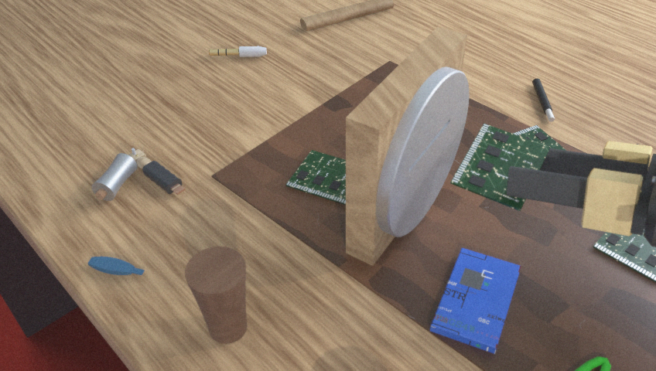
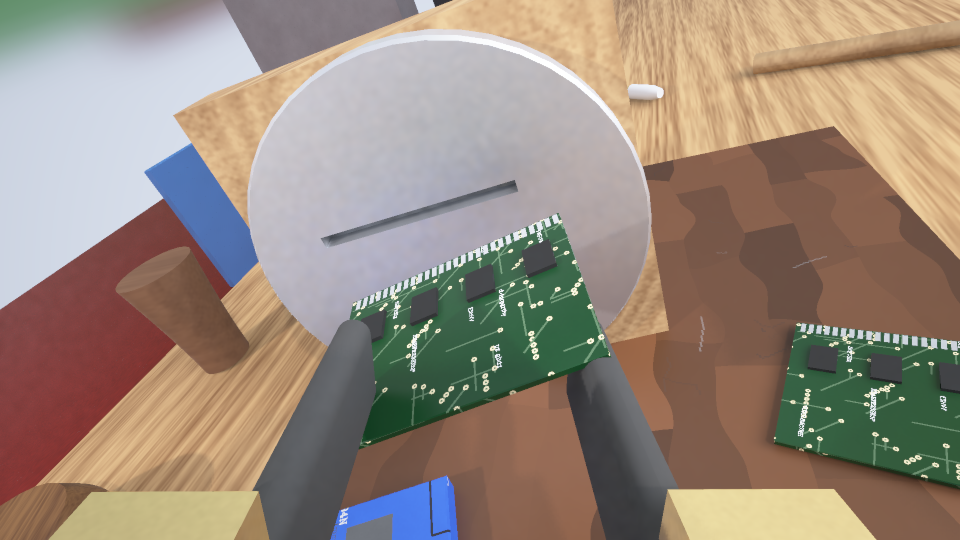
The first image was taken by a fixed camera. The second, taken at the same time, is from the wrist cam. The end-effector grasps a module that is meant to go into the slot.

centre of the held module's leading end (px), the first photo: (467, 152)
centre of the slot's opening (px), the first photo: (430, 144)
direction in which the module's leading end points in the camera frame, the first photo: [-0.87, -0.37, 0.32]
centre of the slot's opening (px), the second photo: (416, 215)
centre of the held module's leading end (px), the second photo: (452, 261)
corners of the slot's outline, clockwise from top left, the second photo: (320, 238), (514, 179), (518, 191), (326, 248)
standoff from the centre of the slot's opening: 2.17 cm
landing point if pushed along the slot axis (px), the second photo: (457, 219)
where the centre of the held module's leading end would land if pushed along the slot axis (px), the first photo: (437, 141)
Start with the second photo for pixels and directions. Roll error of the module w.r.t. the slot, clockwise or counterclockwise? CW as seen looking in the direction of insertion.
counterclockwise
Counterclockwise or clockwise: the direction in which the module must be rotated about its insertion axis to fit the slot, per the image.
clockwise
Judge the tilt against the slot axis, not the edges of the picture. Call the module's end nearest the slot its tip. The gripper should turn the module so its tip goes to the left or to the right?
So the tip goes to the right.
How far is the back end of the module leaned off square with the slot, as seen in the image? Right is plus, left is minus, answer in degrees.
5°
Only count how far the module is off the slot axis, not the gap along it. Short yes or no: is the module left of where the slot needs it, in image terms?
No
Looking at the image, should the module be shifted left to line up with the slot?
Yes
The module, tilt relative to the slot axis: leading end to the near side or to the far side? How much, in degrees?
1° to the near side
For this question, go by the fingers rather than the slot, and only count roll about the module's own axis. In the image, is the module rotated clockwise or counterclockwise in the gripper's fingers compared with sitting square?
counterclockwise
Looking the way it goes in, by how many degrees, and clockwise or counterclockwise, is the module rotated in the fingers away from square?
It's rotated 26° counterclockwise away from square.
